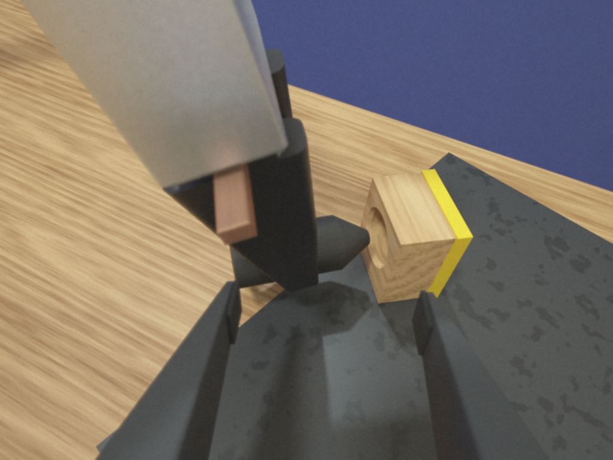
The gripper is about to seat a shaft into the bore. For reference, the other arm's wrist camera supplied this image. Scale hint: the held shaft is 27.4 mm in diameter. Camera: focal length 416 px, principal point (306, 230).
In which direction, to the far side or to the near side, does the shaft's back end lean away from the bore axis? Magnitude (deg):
3° to the near side
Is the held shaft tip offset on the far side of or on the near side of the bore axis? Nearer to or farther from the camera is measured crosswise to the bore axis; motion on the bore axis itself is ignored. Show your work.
Tip at (367, 237), bore at (376, 237)
Gap along the axis ≈ 6.4 mm
Pushed straight in, it lands at (379, 235)
Its miss has a component of 3.1 px to the near side
Scale that way ≈ 0.66 px/mm
Offset = 3.1 / 0.66 = 4.7 mm
Answer: near side
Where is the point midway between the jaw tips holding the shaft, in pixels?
(297, 257)
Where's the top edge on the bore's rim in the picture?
(373, 210)
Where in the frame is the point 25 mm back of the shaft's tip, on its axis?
(319, 245)
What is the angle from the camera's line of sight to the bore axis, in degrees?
71
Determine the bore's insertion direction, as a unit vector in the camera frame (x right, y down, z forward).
[0.98, -0.10, 0.17]
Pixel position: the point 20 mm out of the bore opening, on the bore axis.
(338, 241)
